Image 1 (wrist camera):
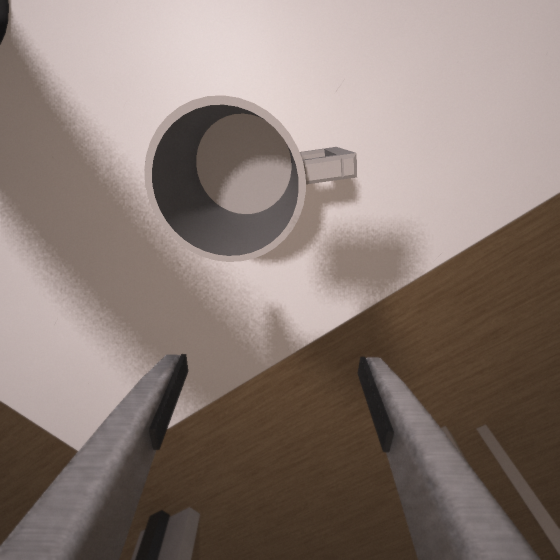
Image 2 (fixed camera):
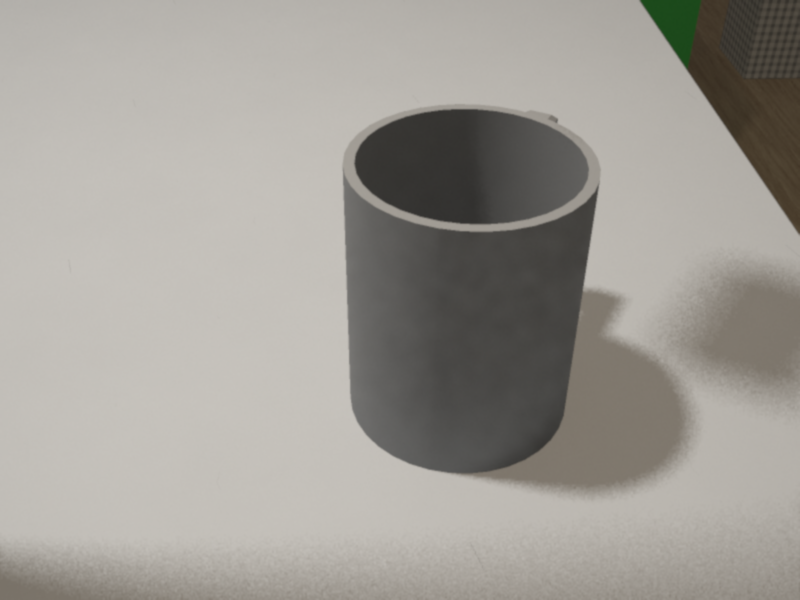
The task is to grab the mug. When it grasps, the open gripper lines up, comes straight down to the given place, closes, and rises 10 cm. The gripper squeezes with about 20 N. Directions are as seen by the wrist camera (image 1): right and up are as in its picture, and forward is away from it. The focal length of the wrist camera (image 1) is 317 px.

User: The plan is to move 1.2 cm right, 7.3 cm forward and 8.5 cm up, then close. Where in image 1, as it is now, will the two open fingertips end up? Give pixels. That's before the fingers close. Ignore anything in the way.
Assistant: (242, 188) and (347, 190)

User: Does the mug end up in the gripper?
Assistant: Yes.

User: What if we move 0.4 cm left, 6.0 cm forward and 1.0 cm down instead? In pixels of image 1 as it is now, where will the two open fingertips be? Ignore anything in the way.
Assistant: (212, 352) and (325, 354)

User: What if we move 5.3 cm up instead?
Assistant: (187, 217) and (358, 221)

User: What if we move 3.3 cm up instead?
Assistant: (187, 271) and (358, 275)

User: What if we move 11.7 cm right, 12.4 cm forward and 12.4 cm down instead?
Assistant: (390, 483) and (472, 484)

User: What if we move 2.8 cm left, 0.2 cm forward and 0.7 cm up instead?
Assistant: (115, 341) and (283, 343)

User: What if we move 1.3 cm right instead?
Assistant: (223, 362) and (394, 364)

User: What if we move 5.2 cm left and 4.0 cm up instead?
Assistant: (47, 252) and (218, 256)

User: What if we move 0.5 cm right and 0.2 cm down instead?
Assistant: (200, 366) and (371, 369)
